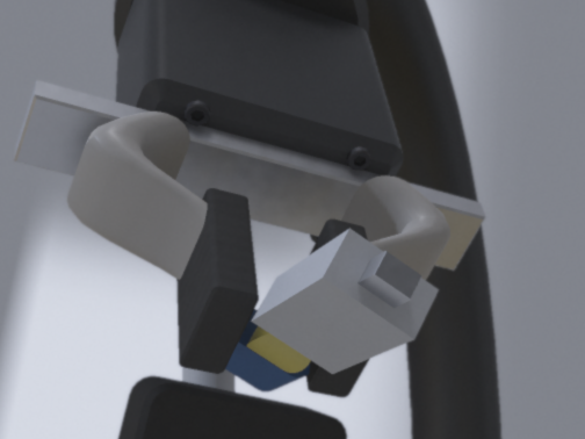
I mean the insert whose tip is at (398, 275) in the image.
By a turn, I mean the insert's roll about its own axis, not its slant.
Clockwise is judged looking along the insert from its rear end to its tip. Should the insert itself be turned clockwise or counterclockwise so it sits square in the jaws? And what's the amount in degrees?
clockwise, 21°

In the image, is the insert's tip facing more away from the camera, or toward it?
toward
